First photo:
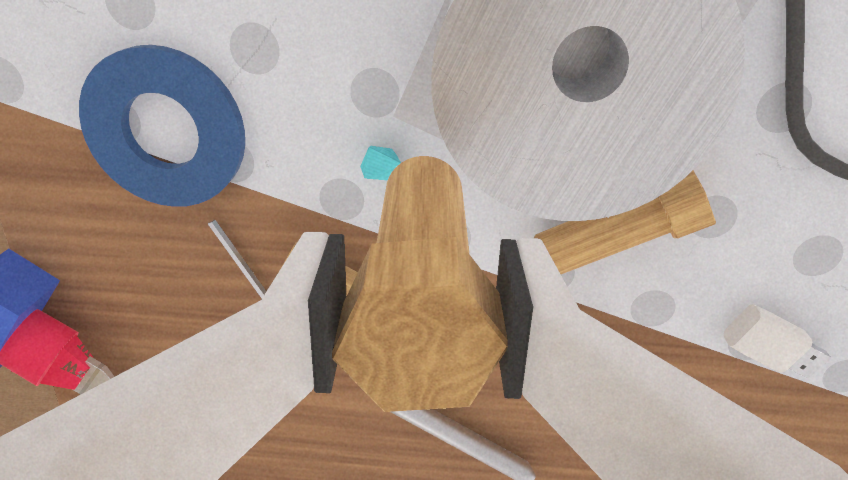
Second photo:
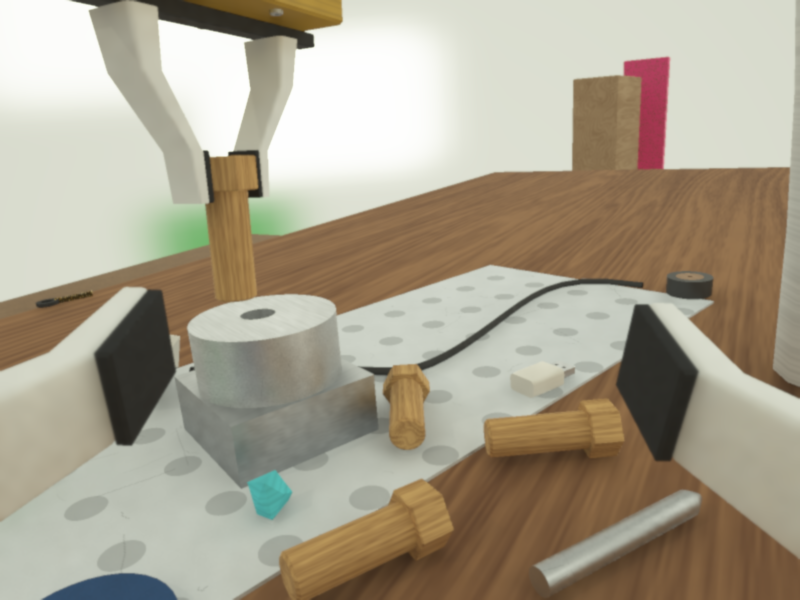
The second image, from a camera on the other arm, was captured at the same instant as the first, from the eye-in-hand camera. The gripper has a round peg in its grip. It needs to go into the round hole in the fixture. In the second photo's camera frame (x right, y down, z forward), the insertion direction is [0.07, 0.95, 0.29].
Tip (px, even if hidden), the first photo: (424, 190)
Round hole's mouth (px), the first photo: (590, 65)
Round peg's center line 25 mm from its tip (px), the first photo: (422, 244)
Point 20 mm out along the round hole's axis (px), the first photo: (606, 87)
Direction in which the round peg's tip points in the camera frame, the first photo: [0.01, -0.46, 0.89]
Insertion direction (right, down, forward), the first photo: [0.08, -0.47, 0.88]
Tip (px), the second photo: (236, 298)
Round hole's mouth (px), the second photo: (257, 314)
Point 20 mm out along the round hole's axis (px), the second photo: (252, 273)
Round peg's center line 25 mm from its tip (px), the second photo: (230, 236)
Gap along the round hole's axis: 20 mm
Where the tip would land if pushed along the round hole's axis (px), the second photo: (243, 345)
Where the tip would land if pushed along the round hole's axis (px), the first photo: (431, 157)

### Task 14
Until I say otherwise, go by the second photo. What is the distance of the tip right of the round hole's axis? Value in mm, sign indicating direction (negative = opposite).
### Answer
-8

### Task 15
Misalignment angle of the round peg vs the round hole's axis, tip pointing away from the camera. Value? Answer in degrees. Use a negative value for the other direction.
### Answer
-3

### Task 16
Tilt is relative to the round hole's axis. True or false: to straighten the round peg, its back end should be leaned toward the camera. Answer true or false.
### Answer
true

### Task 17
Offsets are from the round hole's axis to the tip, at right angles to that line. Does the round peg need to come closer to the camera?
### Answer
No.

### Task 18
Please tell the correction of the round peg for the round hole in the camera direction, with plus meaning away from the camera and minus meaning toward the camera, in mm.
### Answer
+42 mm

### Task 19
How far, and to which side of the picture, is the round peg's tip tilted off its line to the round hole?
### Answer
3° to the left

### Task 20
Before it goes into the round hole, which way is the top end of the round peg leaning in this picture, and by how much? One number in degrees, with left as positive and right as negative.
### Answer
-3°
